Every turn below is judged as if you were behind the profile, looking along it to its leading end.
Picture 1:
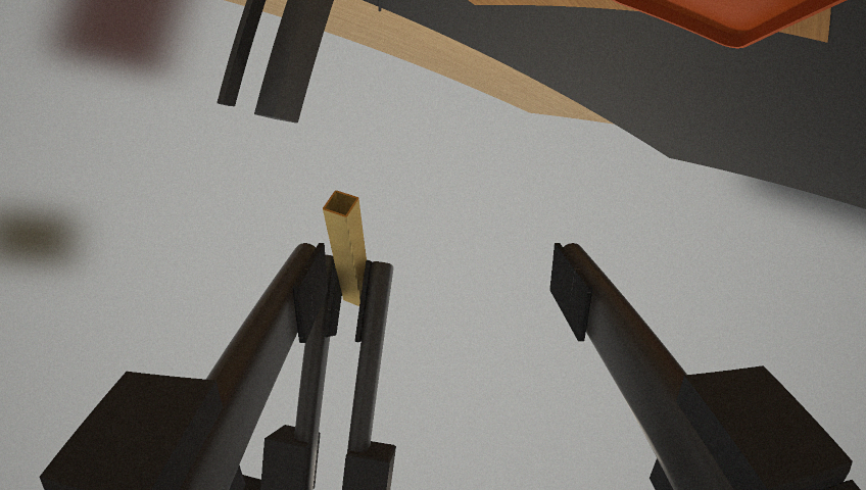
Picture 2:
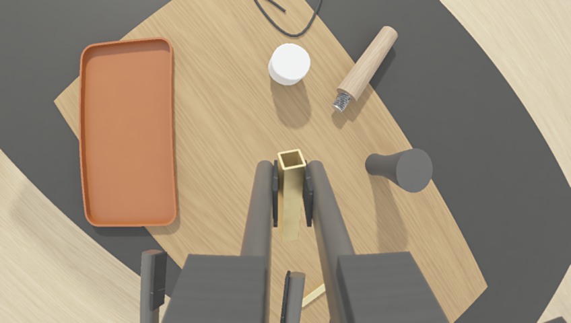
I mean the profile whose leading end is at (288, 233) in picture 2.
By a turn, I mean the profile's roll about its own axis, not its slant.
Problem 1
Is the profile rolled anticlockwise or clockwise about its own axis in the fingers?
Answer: Anticlockwise
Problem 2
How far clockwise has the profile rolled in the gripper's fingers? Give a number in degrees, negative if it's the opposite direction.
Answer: -14
